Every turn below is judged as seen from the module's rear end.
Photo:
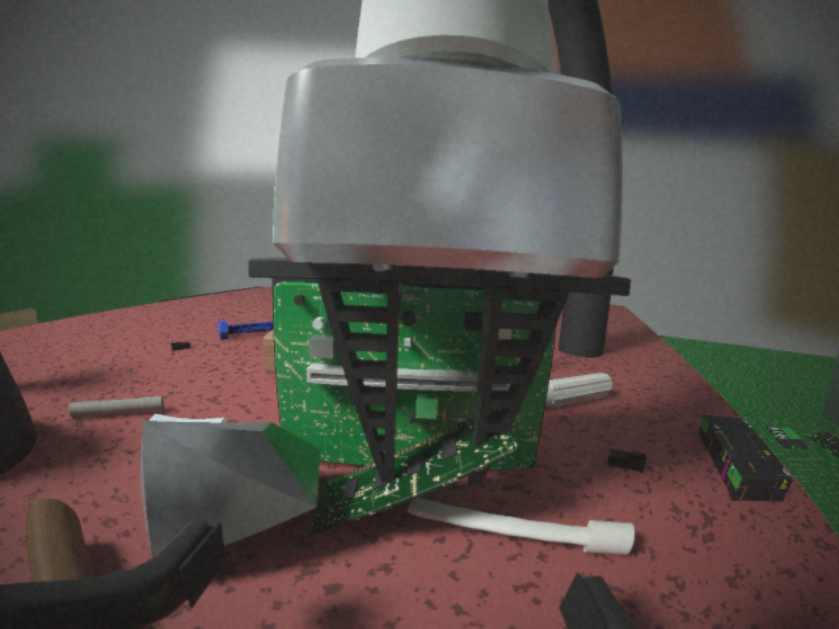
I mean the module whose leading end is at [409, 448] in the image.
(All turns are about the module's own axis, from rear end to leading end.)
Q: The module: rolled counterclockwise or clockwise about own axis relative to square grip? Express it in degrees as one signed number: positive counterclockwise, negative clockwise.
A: +31
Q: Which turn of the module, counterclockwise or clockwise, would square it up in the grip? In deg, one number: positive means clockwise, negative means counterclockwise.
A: +31
